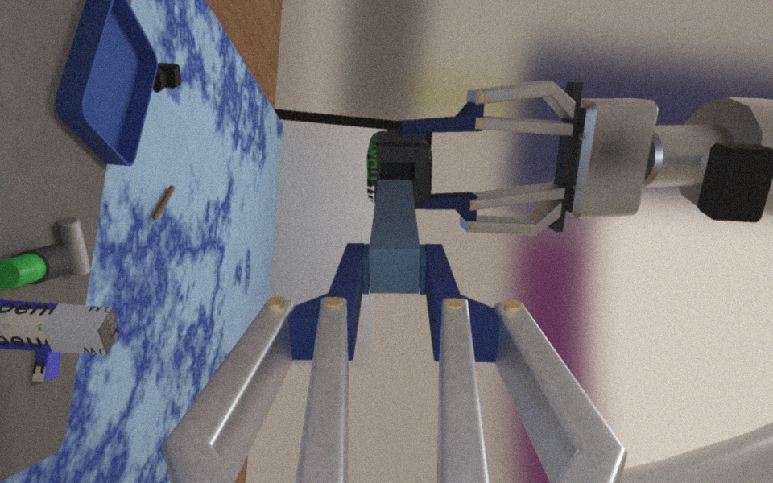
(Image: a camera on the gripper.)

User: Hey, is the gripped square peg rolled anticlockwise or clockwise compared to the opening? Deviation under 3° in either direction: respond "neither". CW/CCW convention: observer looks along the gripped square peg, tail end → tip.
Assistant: neither
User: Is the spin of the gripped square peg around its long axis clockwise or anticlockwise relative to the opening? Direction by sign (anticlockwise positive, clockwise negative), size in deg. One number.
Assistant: 0
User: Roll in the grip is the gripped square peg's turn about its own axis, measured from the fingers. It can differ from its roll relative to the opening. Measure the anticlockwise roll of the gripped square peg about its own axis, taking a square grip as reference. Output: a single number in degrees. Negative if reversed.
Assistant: 0
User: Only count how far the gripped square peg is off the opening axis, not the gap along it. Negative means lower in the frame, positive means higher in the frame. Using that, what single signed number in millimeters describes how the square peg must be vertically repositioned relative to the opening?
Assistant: +1.9 mm
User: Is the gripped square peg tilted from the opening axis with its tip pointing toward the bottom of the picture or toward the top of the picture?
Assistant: Up
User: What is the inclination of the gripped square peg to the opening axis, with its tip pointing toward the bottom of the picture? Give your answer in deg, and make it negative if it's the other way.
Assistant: -2
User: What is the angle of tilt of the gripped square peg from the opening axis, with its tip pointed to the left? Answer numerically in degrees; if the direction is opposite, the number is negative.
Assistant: -1
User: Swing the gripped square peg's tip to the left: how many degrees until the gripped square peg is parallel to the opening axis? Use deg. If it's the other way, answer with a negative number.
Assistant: 1
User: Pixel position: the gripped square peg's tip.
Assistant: (394, 195)
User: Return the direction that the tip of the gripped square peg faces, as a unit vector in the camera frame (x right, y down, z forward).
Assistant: [0.02, -0.38, 0.92]
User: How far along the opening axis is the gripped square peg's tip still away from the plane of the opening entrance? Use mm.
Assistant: Unclear when looking along the axis: roughly 21 to 49 mm. A look from the side would settle it.
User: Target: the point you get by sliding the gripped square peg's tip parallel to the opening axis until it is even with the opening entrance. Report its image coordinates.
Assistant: (394, 182)
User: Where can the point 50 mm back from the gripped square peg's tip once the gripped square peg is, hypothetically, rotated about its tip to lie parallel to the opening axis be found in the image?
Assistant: (397, 226)
